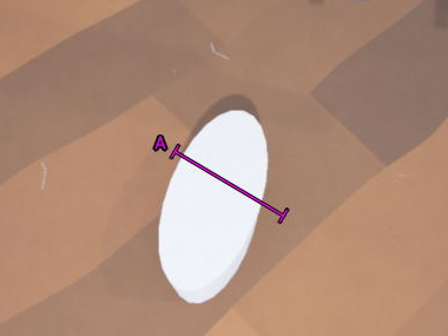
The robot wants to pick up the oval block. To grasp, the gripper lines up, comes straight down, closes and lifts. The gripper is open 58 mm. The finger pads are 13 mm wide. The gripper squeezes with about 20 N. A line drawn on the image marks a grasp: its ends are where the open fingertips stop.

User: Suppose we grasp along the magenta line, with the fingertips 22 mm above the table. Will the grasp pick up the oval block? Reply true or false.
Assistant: true
